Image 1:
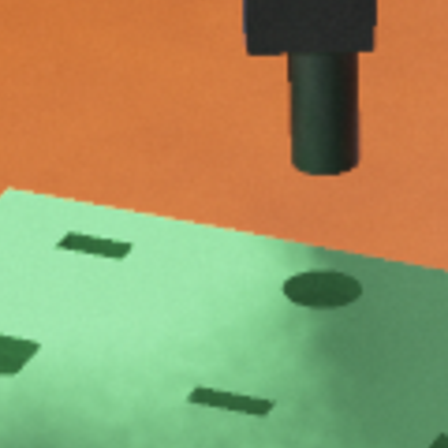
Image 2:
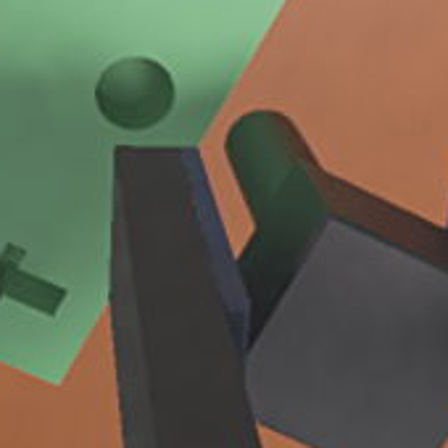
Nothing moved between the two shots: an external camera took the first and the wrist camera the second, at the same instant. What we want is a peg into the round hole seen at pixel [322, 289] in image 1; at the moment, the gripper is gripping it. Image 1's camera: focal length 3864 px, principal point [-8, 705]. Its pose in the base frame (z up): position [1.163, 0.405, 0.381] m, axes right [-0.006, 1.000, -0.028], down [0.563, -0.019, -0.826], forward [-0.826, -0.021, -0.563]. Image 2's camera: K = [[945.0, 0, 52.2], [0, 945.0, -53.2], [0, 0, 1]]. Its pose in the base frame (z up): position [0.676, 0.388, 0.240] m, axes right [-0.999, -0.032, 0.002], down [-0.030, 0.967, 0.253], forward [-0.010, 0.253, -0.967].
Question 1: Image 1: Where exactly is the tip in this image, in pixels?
[325, 160]
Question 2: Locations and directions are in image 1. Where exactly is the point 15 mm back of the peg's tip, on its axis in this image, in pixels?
[323, 67]
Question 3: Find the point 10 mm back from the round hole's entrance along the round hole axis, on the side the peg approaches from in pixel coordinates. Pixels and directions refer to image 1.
[323, 227]
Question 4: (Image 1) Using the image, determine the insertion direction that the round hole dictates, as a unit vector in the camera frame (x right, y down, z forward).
[0.03, 0.83, 0.56]
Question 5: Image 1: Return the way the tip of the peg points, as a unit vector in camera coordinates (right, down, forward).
[0.08, 0.82, 0.57]
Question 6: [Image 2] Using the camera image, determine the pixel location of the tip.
[262, 144]
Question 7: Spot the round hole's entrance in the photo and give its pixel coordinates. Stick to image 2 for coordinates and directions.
[135, 93]
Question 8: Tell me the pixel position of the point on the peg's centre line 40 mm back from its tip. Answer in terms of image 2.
[354, 323]
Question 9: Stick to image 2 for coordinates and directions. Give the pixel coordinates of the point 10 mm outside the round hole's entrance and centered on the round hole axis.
[141, 123]
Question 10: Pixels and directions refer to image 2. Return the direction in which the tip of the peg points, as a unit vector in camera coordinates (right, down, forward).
[0.01, -0.21, 0.98]
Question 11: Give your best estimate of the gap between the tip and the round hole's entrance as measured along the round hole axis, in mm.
12.9 mm
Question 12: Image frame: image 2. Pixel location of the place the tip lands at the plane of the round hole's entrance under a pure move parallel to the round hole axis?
[243, 104]
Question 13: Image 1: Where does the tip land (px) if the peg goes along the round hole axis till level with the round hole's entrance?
[323, 238]
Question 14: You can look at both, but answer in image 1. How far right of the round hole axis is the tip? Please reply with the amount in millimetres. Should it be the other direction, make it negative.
0.1
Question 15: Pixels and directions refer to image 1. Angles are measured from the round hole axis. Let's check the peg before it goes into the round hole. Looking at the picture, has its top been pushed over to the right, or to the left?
Left
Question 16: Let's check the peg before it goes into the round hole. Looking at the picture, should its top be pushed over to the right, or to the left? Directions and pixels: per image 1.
Right
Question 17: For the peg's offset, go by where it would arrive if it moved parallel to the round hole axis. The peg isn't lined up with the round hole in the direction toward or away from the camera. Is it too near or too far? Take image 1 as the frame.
Too far
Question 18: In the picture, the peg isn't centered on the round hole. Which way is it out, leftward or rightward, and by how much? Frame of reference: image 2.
Rightward, 14.4 mm
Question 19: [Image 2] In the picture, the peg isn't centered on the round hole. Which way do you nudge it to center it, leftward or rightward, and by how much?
Leftward, 14.4 mm
